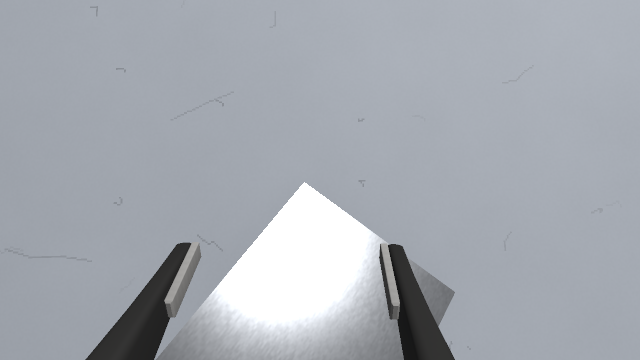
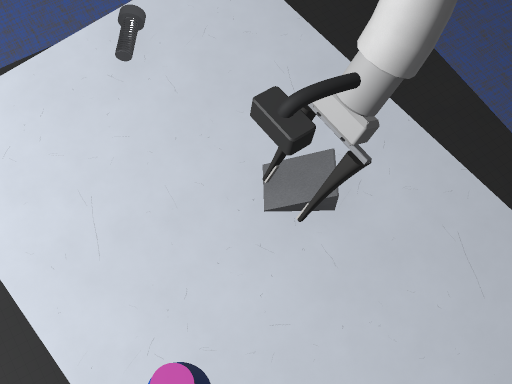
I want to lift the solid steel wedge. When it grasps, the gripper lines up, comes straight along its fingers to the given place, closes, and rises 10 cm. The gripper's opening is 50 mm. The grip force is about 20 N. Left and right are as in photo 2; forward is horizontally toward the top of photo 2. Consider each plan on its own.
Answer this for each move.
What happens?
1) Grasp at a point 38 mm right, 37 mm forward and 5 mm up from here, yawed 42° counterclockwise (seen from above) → A finger hits the solid steel wedge on the way in.
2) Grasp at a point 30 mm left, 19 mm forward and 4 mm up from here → The fingers miss it, and close on air.
